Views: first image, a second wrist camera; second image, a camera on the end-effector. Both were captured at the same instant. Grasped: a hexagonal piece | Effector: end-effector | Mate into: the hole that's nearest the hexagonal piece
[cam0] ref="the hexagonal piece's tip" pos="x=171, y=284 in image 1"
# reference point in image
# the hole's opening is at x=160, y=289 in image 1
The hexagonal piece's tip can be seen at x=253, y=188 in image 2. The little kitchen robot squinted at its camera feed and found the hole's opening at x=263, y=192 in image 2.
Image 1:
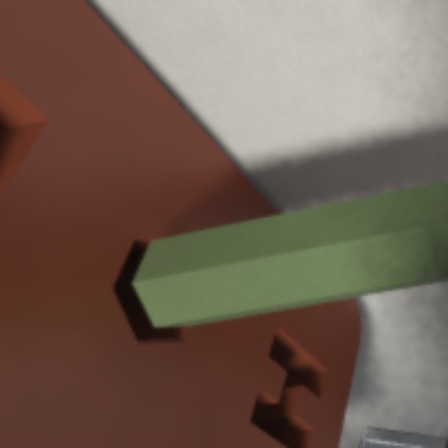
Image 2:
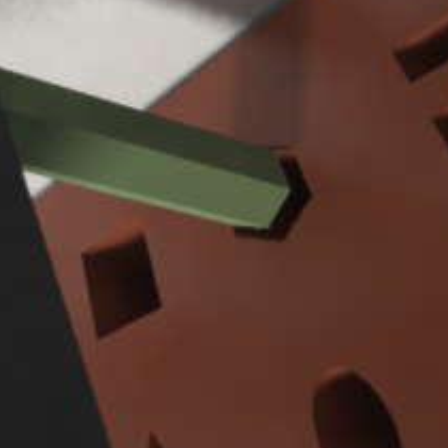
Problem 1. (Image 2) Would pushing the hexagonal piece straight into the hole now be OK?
Yes. It's lined up and straight, so slide it straight in.
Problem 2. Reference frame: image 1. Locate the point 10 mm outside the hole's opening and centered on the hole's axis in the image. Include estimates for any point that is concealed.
x=216, y=280
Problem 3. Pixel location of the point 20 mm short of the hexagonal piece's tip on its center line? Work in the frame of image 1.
x=281, y=263
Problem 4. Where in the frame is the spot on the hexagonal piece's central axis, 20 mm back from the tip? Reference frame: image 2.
x=162, y=163
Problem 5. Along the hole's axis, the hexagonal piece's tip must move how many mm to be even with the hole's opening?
2.0 mm
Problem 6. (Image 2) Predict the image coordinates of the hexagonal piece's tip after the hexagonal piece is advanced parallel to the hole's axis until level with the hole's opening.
x=261, y=190
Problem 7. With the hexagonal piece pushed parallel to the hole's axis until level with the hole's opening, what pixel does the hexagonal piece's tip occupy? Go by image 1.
x=160, y=285
